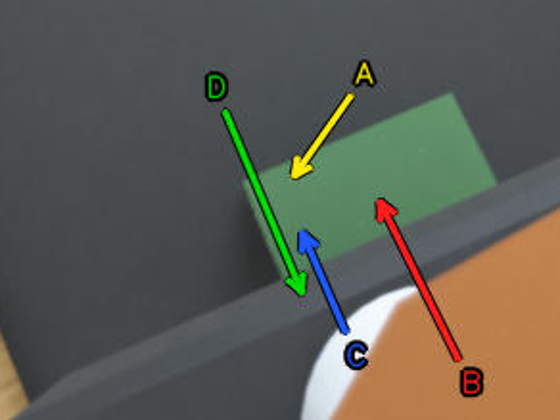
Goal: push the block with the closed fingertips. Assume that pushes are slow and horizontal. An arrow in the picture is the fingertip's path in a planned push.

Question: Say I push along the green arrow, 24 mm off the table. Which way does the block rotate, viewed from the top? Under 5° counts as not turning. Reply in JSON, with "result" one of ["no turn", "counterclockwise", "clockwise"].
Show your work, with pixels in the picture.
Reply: The push goes from (225, 112) to (301, 291).
In the picture, it goes mostly down.
The center of mass is at (363, 195). Projected to the push's height, it's at (367, 193).
The push's line passes left of the center of mass.
Pushing down, left of the center of mass, turns it counterclockwise.
Answer: {"result": "counterclockwise"}
